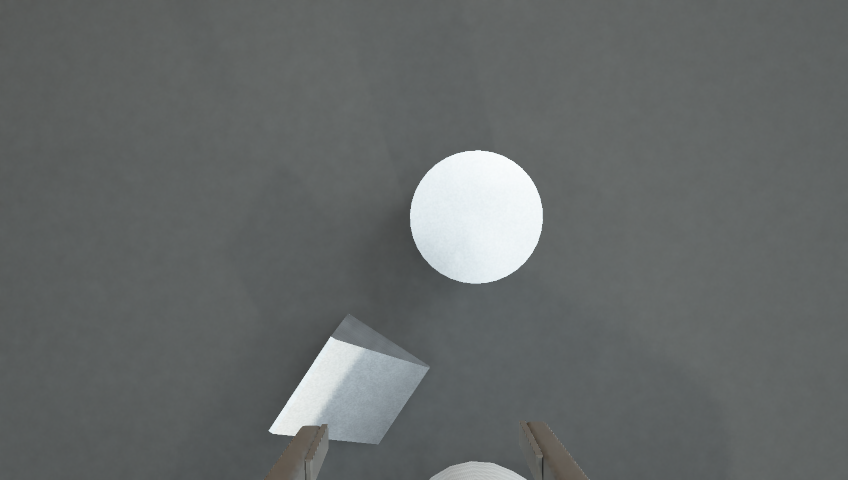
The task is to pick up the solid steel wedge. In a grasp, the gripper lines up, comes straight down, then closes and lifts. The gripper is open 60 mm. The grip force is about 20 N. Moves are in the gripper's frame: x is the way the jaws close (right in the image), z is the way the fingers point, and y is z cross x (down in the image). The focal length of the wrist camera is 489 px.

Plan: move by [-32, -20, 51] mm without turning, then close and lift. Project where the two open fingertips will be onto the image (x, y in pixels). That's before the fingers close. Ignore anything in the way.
[274, 335] and [418, 333]

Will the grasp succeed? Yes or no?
No
